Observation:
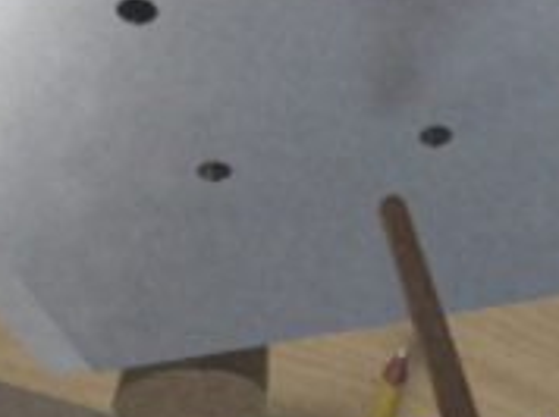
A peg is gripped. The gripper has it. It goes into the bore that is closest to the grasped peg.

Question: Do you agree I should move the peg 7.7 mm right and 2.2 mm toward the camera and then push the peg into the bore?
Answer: Not yet. Tilt the peg's rear end 15.7° left, pivoting on its tip. Then make that move, and slide it straight in.
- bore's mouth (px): (435, 136)
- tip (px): (388, 197)
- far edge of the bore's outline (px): (435, 146)
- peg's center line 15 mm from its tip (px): (419, 292)
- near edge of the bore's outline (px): (435, 126)
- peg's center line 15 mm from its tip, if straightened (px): (390, 299)
